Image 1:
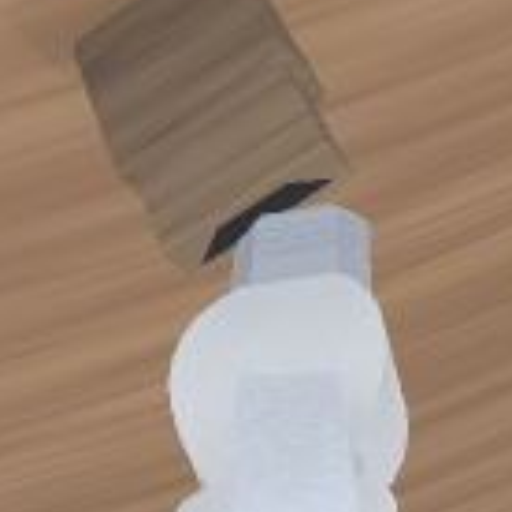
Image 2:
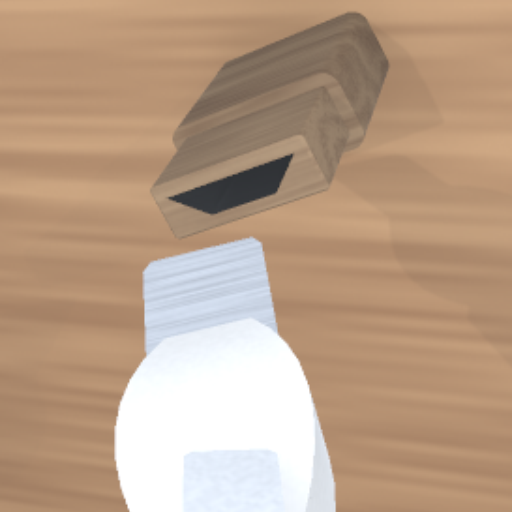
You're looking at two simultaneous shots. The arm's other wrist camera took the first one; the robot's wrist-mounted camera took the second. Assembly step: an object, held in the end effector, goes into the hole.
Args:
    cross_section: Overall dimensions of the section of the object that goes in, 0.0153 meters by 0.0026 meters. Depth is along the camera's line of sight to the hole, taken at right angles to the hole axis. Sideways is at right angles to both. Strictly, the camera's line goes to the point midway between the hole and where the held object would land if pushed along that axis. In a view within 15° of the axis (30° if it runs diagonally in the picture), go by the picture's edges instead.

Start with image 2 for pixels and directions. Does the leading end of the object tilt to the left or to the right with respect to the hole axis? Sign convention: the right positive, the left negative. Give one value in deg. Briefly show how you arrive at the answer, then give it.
Leading end at (203, 255)
20 mm back along its center line: (218, 387)
If it were straight, that would be at (147, 358)
The difference has a component of 76.3 px to the right
At about 9.34 px/mm, that's 76.3 / 9.34 = 8.2 mm
Its back end leans asin(8.2 / 20) = 24° that way, so its leading end points to the left
Answer: -24
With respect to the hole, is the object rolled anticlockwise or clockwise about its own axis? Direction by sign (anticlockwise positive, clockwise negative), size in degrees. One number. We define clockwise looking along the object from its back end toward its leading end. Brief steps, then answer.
Across its leading end, its midline runs from (155, 267) to (251, 244)
Matched to the hole, that would run from (161, 277) to (246, 234)
So it's rolled about 16° clockwise
Answer: -16
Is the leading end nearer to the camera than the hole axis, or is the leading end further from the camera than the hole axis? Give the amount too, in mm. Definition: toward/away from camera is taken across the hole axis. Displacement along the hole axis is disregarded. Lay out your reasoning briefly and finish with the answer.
Image 2: leading end at (203, 255), hole at (236, 190)
Image 1: leading end at (299, 217), hole at (260, 214)
Let g be the gap along the axis, d the offset away from image 2's camera, and s the offset to the right in image 2
s ≈ 0.4 mm
In image 2 it looks 9.1 mm out along the axis: 0.56 g + 0.83 d = 9.1
In image 1 it looks 2.2 mm out along the axis: 0.76 g - 0.48 d - 0.43 s = 2.2
Solving: g = 7.0 mm, d = 6.2 mm
Answer: further, 6.2 mm
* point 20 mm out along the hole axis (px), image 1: (320, 339)
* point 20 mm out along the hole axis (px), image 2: (187, 279)
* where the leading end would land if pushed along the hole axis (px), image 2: (219, 226)
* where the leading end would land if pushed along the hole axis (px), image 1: (278, 175)
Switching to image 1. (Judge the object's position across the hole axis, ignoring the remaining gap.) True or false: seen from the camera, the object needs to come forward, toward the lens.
False
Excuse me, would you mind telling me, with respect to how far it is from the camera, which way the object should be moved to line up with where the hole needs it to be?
Farther from the camera
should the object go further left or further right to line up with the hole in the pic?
further left
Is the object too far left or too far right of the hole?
right
